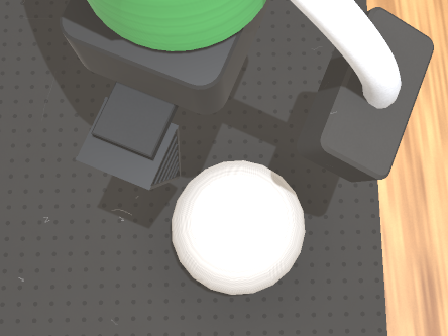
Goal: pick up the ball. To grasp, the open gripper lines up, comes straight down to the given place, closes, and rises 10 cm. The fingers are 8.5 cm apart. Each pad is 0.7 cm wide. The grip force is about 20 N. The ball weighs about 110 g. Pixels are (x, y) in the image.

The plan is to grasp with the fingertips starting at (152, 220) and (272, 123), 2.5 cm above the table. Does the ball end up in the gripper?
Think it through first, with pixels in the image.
Way in: clear.
The fingers overlap it by 2.7 cm from their tips.
They only catch its edge, so the first finger pushes it aside.
Answer: No.
